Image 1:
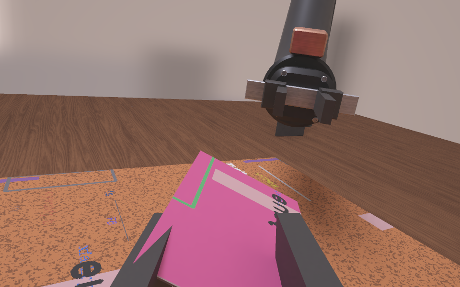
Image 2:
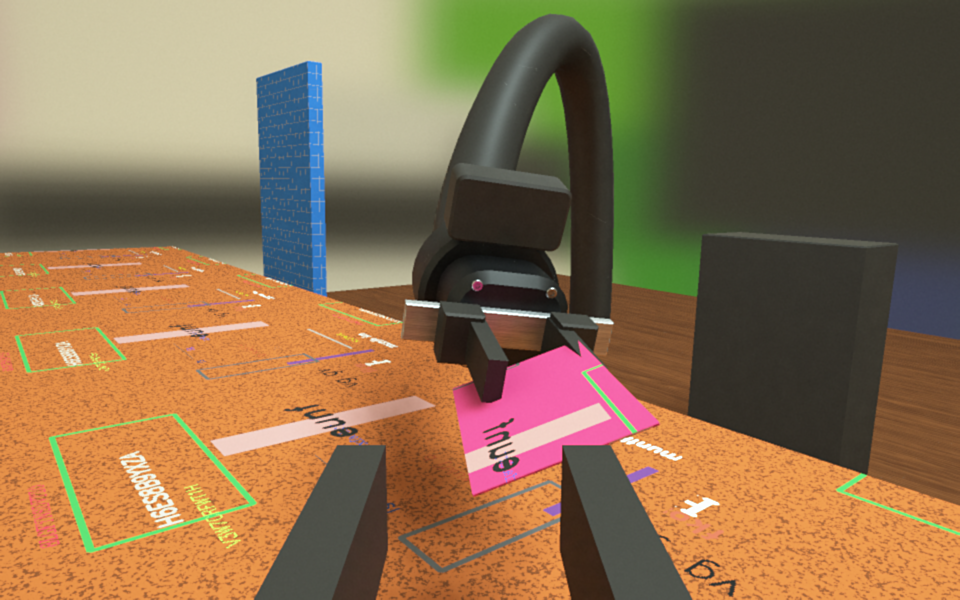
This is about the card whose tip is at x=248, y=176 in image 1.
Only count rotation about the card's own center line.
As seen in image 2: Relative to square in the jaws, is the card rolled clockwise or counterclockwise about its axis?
counterclockwise
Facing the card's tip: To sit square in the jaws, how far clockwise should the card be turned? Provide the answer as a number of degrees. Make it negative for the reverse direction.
+28
